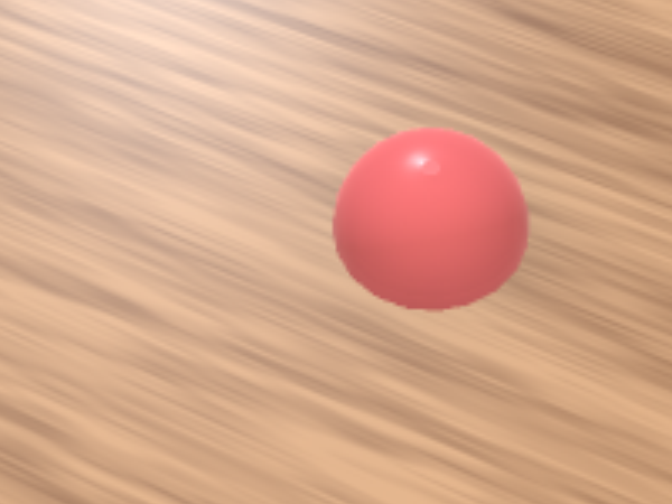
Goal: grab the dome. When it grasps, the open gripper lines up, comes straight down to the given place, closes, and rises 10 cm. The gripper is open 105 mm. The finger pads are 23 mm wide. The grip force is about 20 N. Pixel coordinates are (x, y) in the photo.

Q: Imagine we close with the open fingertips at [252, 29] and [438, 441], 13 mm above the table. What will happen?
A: It slips out of the fingers as they lift.
